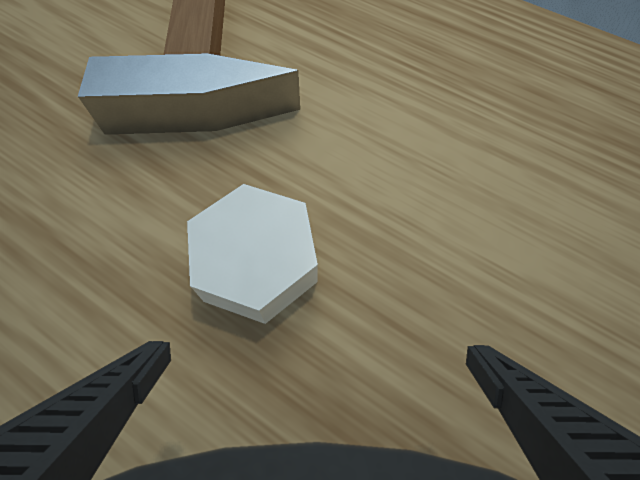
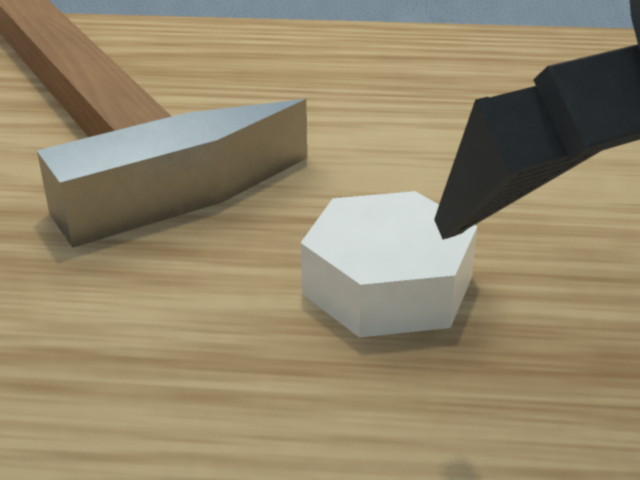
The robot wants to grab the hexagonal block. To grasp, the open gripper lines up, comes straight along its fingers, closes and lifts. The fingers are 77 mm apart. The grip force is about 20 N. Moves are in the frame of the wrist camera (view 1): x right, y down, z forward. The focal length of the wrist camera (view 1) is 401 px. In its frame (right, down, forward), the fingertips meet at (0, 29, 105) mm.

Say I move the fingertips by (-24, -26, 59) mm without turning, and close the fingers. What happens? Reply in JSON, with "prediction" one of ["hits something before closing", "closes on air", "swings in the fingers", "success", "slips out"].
{"prediction": "success"}

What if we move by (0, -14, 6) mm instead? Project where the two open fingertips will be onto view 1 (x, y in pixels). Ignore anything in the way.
(178, 292) and (458, 296)

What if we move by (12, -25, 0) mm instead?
(217, 255) and (512, 259)

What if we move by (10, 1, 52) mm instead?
(245, 316) and (442, 318)

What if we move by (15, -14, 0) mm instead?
(227, 295) and (522, 299)

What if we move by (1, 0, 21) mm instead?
(198, 332) and (444, 335)

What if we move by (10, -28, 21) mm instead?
(226, 241) and (472, 244)

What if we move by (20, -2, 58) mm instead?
(273, 307) and (463, 309)
